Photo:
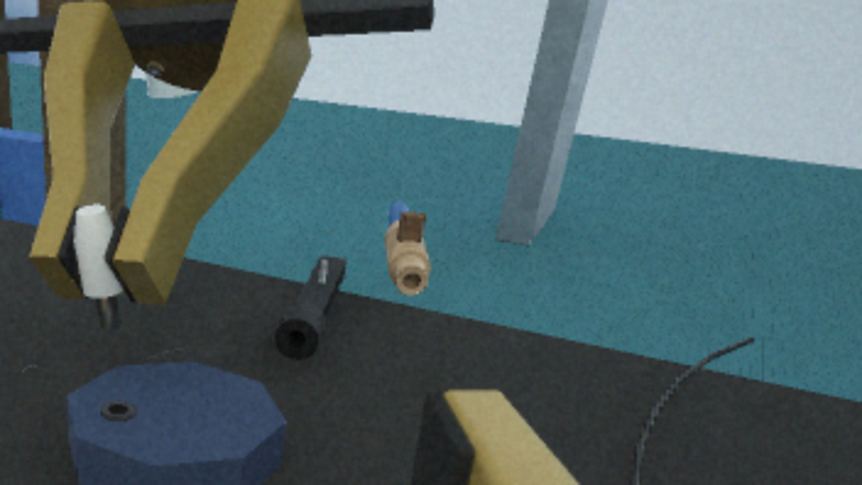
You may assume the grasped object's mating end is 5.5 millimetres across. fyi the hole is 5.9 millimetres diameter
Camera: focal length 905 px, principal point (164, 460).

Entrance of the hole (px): (118, 409)
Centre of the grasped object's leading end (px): (111, 327)
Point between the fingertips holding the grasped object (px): (97, 280)
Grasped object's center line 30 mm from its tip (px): (92, 216)
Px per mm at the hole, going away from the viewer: 1.7
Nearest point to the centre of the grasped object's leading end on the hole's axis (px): (118, 325)
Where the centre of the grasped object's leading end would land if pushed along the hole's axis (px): (111, 412)
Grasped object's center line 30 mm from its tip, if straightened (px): (110, 214)

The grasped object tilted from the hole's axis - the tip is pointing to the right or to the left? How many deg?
Right, 9 degrees

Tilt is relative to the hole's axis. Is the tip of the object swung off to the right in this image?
Yes.

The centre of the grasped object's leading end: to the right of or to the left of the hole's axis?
Left

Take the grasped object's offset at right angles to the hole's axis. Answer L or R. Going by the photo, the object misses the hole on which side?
L
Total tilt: 9 degrees
